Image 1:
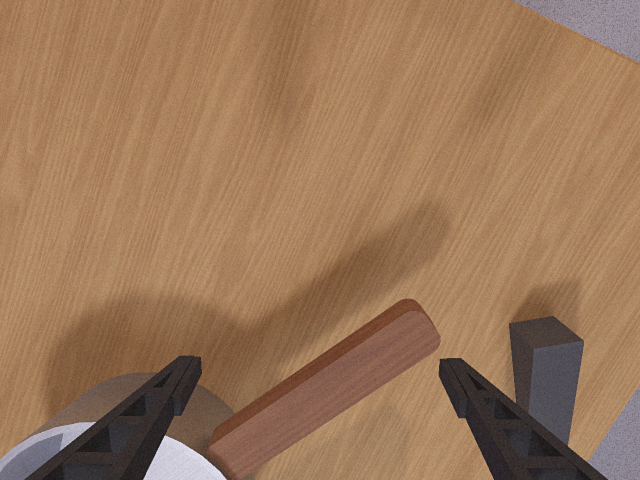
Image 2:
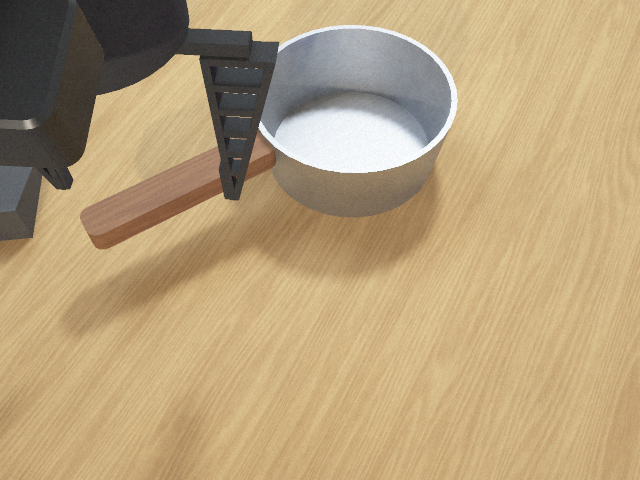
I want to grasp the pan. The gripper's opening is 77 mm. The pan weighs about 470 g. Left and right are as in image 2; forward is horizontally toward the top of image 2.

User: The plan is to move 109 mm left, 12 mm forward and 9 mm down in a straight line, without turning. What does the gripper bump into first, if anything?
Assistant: Nothing
